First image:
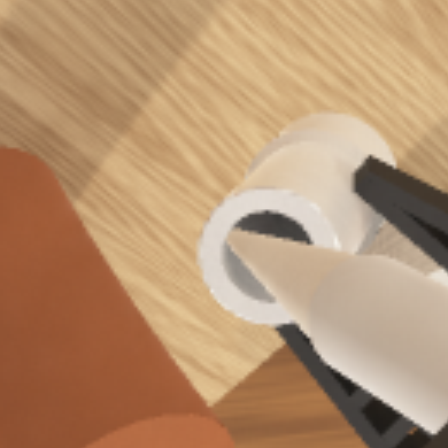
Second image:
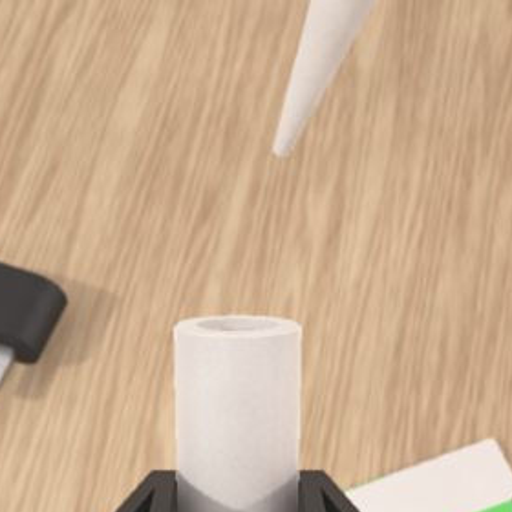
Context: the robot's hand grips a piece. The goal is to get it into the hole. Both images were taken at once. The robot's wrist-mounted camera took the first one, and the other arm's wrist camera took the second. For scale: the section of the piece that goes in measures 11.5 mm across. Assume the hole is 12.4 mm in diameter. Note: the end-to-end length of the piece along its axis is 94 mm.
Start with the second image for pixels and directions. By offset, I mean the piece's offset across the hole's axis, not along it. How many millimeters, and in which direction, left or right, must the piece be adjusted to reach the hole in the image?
6.1 mm, left

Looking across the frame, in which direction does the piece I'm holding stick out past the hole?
To the right.

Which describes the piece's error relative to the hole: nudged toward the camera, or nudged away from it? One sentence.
It's nudged away from the camera.

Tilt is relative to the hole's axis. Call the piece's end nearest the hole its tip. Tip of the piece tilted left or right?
Left

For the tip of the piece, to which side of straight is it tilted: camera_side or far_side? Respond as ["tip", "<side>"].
["tip", "far_side"]

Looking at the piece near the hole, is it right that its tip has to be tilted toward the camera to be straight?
Yes
